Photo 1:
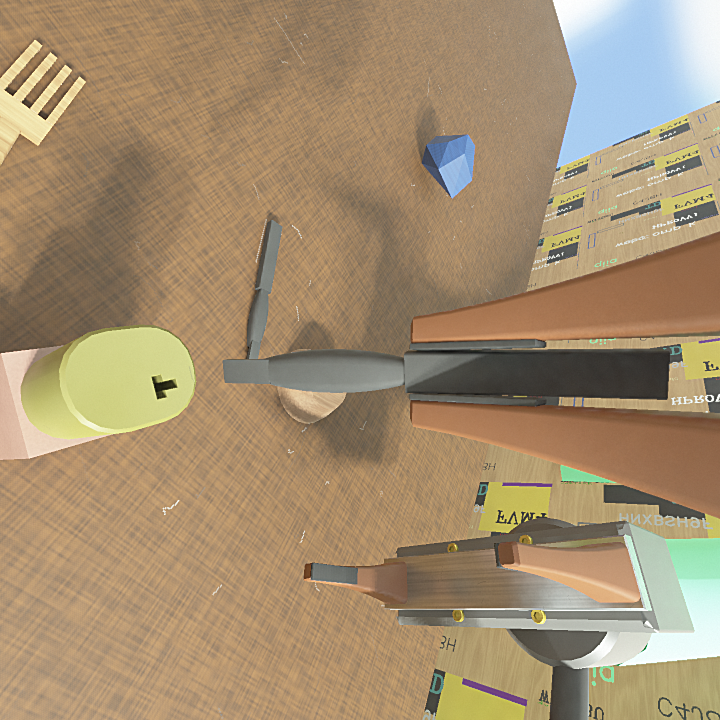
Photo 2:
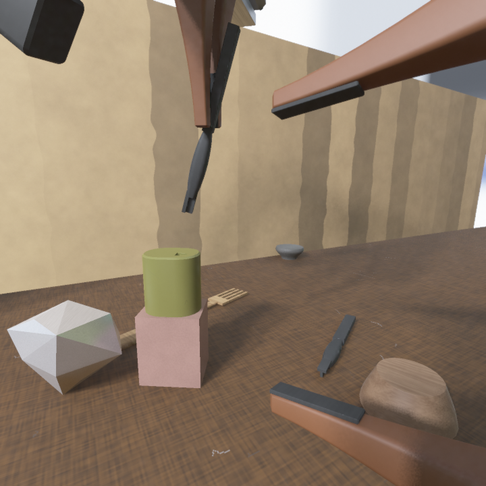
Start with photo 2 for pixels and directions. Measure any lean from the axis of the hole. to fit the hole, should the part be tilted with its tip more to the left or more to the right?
right
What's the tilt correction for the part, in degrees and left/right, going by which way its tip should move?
14.4° right
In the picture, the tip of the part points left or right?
left
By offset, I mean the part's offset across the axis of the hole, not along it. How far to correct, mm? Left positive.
4 mm
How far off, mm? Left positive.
-4 mm
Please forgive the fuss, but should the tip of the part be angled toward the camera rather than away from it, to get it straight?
Yes
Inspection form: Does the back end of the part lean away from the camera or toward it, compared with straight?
The back end leans 16.2° toward the camera.
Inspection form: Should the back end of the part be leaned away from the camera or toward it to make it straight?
The back end should be leaned 16.2° away from the camera.
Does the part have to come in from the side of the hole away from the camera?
No
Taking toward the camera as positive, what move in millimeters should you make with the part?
-1 mm
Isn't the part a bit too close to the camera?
Yes
